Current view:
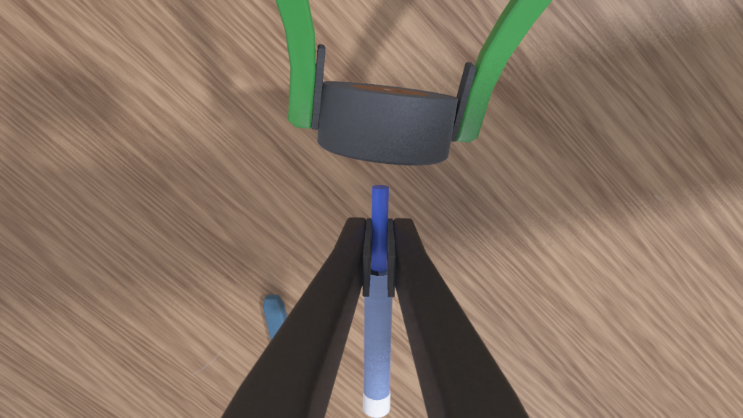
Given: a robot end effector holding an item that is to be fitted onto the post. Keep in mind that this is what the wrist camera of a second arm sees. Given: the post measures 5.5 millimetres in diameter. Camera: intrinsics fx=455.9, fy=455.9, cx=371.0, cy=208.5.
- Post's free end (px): [380, 187]
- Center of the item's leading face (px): [382, 149]
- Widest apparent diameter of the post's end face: 17 px
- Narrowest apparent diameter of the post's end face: 4 px
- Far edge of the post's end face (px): [380, 184]
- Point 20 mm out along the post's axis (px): [381, 124]
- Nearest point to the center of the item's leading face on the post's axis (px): [381, 151]
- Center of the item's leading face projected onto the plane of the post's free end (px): [381, 184]

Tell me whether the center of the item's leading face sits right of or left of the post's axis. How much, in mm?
Right, 0.4 mm

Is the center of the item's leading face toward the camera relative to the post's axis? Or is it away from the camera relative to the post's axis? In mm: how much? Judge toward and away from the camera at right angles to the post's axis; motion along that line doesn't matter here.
Away, 3.9 mm

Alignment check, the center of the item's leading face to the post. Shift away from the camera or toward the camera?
Toward

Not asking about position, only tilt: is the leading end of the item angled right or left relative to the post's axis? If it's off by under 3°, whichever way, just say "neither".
Left

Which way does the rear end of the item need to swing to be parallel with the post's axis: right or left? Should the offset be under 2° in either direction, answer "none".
Left
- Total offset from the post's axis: 3.9 mm
